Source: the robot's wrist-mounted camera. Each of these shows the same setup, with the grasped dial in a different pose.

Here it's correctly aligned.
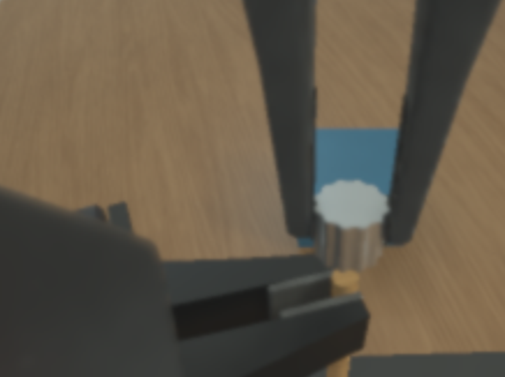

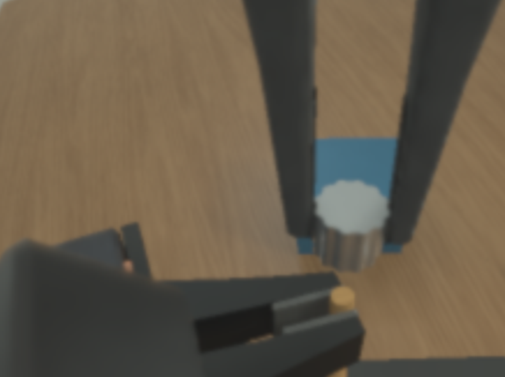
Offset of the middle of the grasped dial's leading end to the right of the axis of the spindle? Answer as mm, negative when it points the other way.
0.0

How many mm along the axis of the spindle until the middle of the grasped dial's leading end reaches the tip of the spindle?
23.1 mm

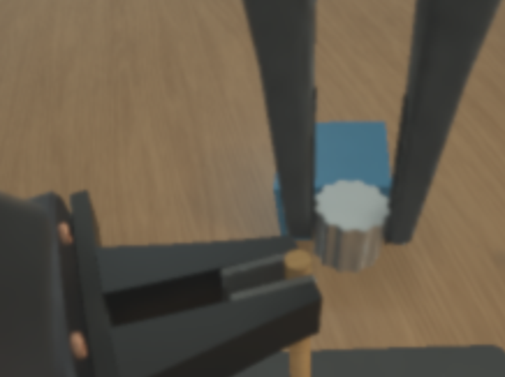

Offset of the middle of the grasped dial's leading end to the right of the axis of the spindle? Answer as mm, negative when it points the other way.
+11.3

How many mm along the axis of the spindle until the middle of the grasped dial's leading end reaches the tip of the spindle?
6.6 mm

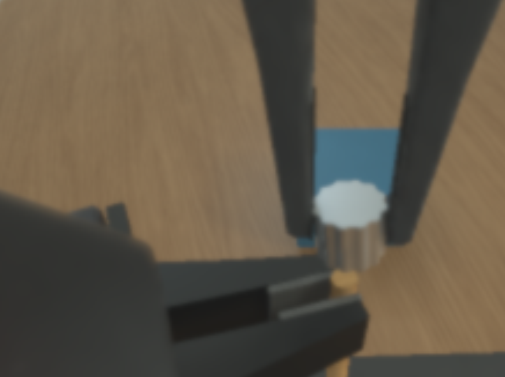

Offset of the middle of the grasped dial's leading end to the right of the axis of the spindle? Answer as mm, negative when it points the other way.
+0.9

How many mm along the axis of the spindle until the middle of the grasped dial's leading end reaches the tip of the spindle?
10.1 mm

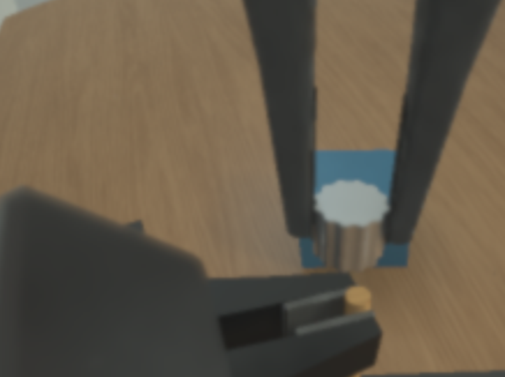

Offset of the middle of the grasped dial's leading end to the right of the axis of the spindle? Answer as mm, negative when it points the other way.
-3.6

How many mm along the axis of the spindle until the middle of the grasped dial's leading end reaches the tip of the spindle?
16.5 mm

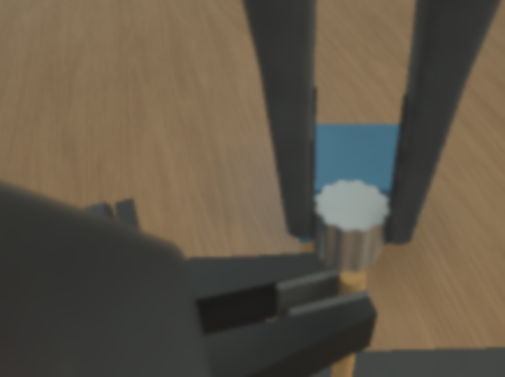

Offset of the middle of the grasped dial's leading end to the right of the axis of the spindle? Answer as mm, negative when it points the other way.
-2.1

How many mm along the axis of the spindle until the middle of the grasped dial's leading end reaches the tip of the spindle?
11.2 mm

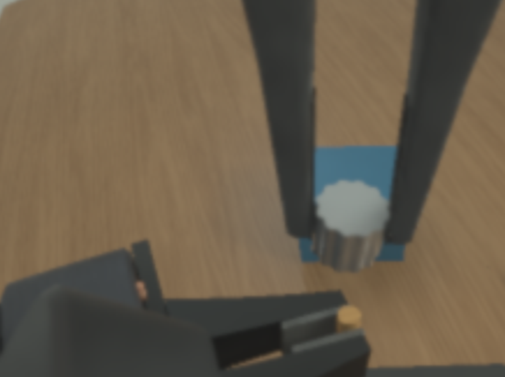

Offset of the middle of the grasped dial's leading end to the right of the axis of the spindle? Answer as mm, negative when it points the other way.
-2.6

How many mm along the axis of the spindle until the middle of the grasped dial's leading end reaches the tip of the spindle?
29.7 mm

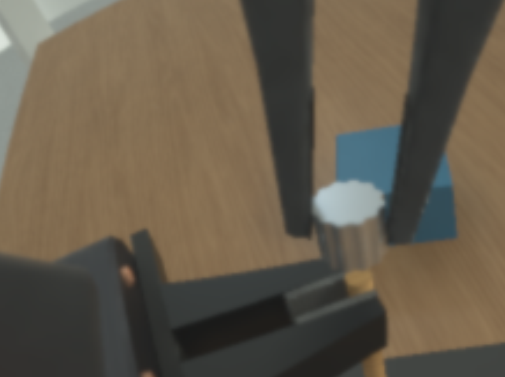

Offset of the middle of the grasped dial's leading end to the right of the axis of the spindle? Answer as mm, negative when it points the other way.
+0.1

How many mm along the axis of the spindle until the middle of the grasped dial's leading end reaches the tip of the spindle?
9.9 mm
